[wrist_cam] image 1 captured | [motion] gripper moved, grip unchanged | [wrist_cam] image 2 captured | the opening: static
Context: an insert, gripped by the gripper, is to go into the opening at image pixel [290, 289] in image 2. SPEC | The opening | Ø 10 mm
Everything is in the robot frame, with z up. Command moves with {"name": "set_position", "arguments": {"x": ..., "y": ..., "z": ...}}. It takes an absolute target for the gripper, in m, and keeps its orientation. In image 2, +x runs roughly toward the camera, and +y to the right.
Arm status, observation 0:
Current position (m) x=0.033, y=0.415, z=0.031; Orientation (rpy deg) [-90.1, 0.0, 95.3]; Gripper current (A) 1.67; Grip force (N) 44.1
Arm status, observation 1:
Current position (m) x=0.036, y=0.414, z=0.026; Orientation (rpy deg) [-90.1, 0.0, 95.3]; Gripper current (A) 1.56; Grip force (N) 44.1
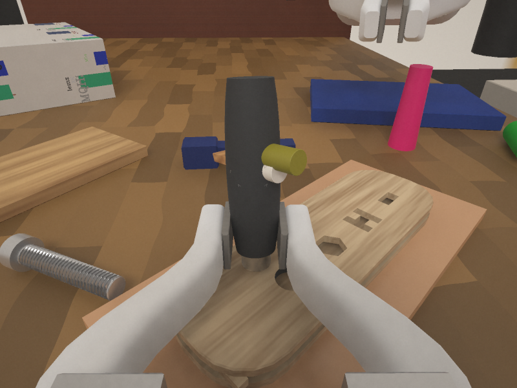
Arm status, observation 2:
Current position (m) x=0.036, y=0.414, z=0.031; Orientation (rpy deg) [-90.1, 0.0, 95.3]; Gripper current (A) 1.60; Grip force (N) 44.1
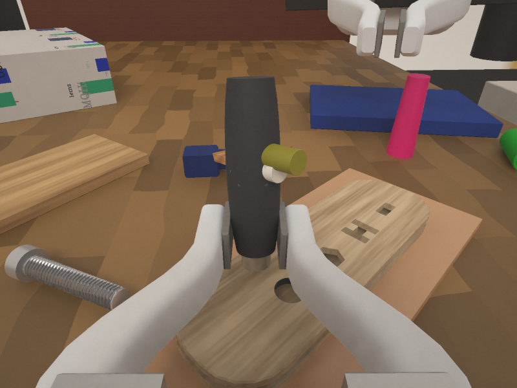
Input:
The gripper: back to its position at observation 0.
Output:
{"name": "set_position", "arguments": {"x": 0.033, "y": 0.415, "z": 0.031}}

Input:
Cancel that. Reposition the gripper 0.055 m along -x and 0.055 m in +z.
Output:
{"name": "set_position", "arguments": {"x": -0.019, "y": 0.414, "z": 0.086}}
